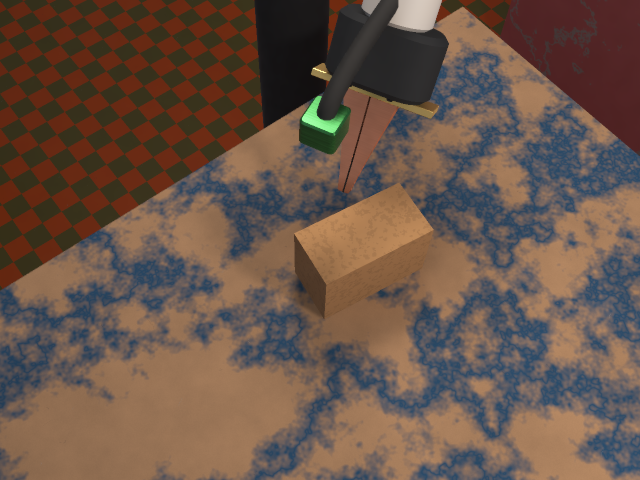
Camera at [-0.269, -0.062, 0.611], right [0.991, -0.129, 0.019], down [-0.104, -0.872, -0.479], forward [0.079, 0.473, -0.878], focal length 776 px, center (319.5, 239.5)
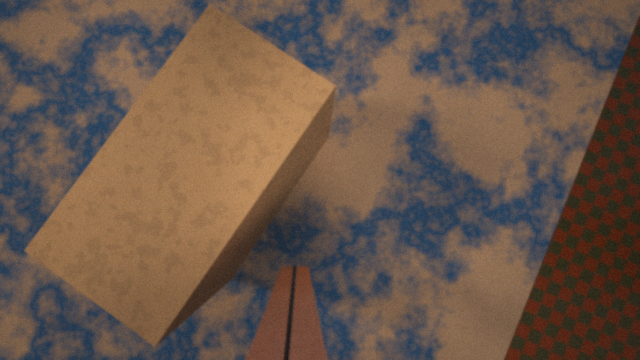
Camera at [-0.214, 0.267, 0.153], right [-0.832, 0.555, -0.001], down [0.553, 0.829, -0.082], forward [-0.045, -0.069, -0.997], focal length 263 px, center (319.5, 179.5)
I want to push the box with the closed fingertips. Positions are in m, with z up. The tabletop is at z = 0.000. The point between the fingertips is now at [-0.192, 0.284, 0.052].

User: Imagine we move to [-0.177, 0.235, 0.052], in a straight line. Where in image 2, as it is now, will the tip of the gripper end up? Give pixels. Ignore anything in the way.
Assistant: [193, 186]

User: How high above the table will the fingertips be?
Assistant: 0.052 m

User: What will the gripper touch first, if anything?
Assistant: The box

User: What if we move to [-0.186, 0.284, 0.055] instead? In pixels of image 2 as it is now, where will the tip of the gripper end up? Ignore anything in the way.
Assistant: [280, 283]
